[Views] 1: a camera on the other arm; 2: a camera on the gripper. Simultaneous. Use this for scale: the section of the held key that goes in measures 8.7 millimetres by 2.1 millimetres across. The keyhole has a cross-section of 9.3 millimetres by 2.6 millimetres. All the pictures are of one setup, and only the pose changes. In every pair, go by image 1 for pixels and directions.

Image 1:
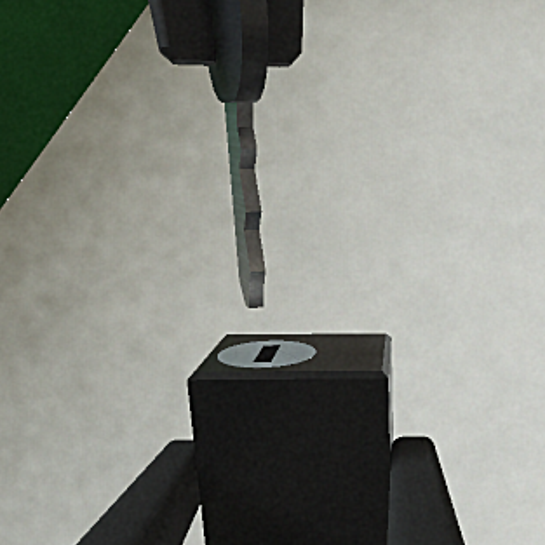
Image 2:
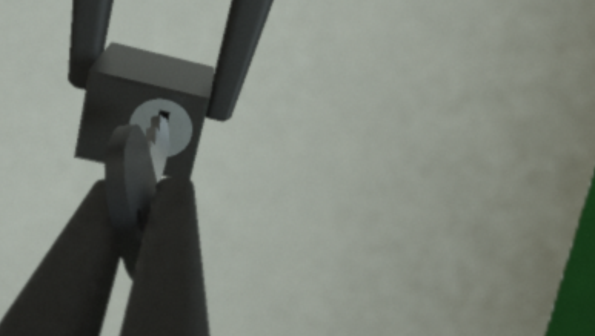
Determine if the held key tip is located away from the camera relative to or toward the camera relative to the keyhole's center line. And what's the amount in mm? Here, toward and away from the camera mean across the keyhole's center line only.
Toward, 4 mm

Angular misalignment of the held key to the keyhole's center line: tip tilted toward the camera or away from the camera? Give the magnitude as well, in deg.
0.0°

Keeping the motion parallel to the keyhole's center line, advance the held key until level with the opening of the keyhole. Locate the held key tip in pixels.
(259, 361)

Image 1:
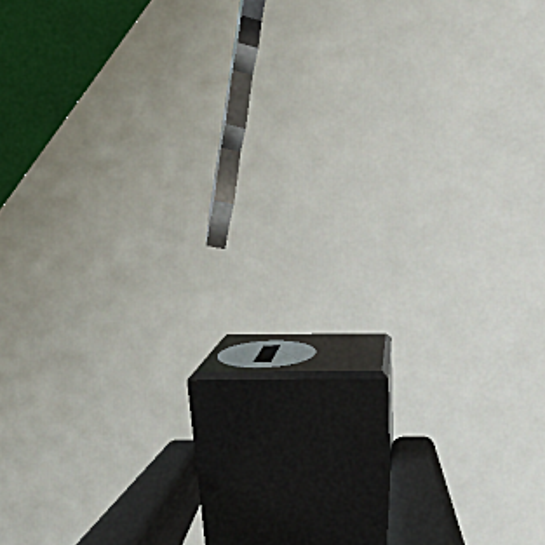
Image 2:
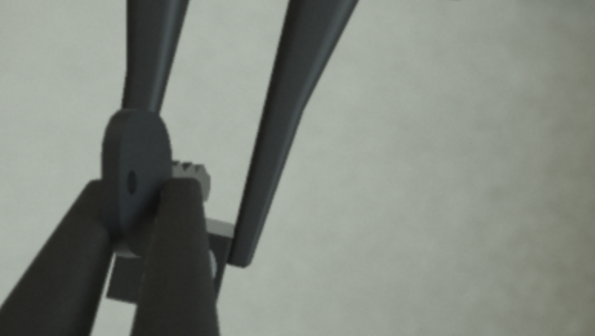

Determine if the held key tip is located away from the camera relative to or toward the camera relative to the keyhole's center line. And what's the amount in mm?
Toward, 24 mm

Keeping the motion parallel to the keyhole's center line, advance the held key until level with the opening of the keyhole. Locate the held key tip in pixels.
(230, 408)

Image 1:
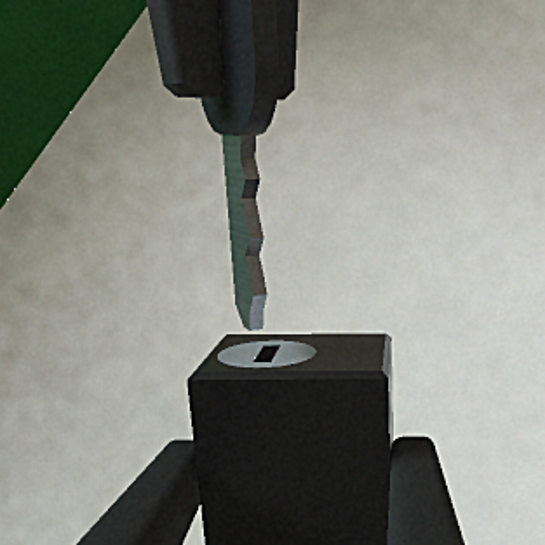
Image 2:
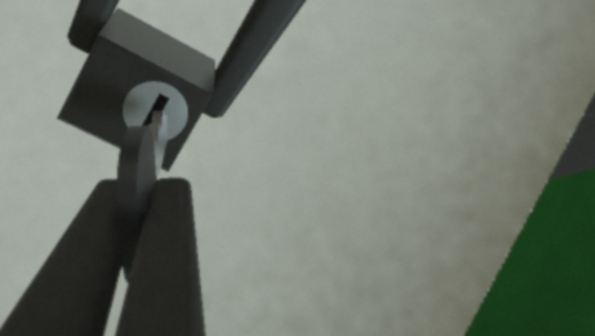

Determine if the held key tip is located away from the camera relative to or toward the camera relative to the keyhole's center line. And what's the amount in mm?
Toward, 1 mm

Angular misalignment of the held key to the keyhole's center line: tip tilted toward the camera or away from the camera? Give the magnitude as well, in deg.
Toward, 0.9°

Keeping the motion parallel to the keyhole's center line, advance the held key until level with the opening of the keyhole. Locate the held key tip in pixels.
(255, 355)

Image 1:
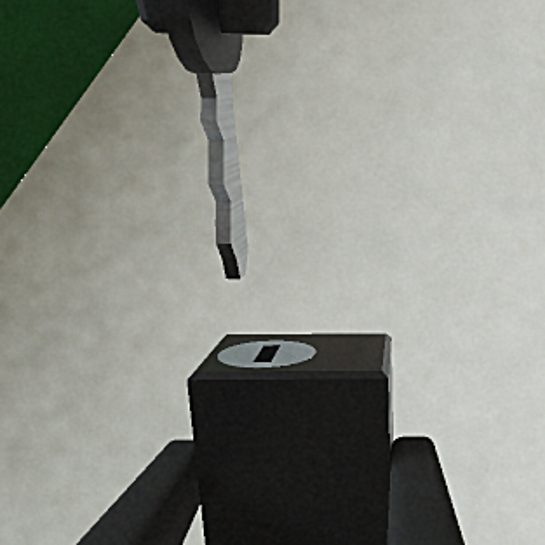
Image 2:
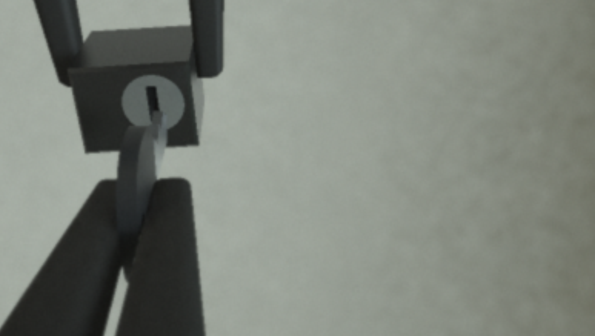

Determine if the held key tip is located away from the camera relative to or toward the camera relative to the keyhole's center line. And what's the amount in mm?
Toward, 1 mm

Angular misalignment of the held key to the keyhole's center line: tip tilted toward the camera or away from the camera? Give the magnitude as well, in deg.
Away, 3.1°

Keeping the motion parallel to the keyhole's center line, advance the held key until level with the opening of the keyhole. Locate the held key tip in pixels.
(242, 356)

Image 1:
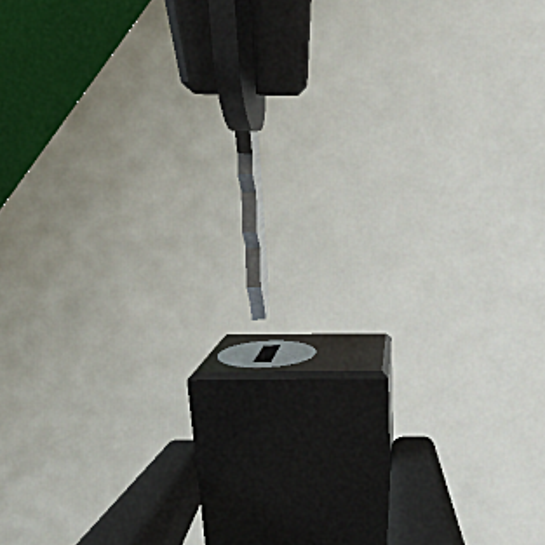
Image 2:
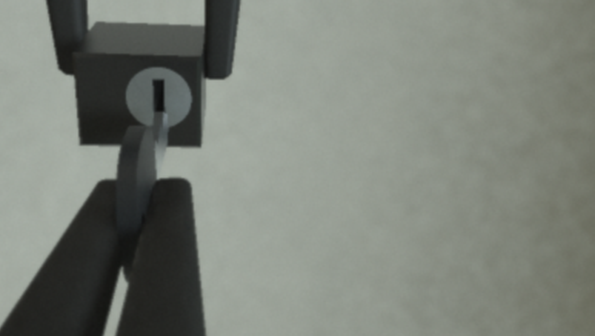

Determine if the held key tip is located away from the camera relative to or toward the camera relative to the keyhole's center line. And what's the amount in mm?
Away, 4 mm

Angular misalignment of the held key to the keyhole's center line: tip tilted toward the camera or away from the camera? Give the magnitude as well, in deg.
Away, 0.4°

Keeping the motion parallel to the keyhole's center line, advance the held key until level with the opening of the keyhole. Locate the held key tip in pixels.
(262, 347)

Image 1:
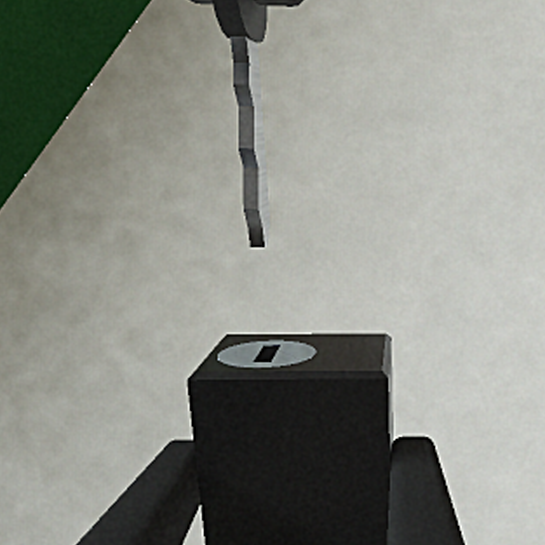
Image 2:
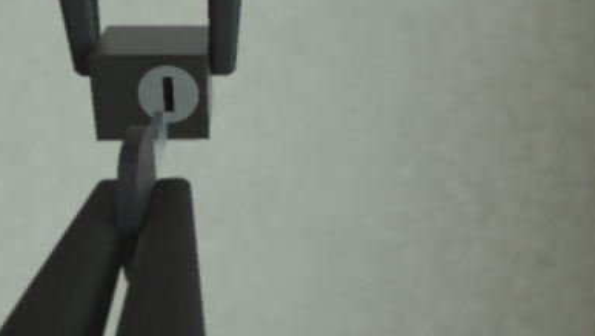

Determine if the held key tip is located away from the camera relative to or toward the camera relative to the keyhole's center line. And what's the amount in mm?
0 mm

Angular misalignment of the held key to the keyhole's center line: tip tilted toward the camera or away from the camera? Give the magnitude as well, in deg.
0.0°

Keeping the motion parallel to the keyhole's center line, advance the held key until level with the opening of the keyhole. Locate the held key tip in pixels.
(267, 353)
